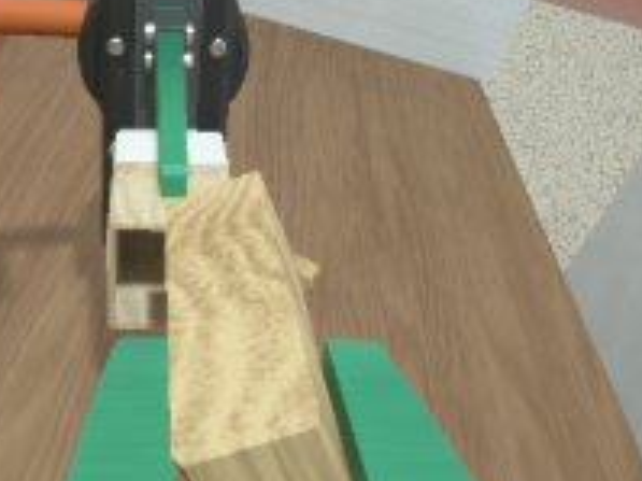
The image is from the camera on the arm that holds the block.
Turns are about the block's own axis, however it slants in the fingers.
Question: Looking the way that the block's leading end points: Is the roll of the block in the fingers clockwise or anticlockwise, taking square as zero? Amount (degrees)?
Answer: anticlockwise, 24°
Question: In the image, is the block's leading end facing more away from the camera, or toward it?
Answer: away
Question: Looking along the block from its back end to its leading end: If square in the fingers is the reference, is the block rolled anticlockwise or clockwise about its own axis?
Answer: anticlockwise
